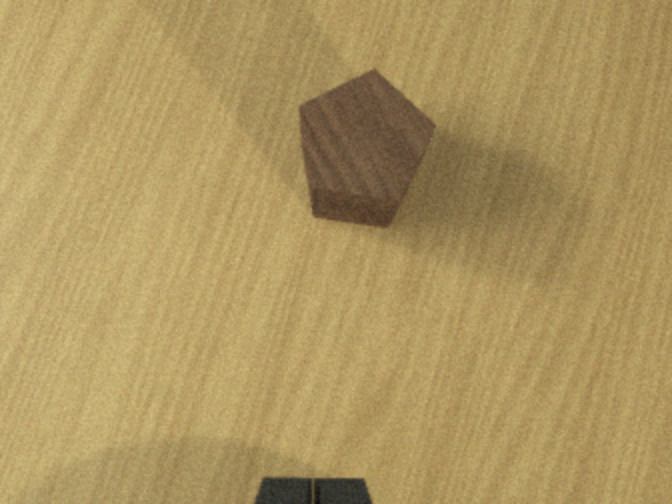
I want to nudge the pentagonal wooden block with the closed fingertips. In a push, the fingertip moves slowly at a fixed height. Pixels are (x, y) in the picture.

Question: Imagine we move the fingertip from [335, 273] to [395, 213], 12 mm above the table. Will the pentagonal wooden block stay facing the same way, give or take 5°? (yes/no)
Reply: no
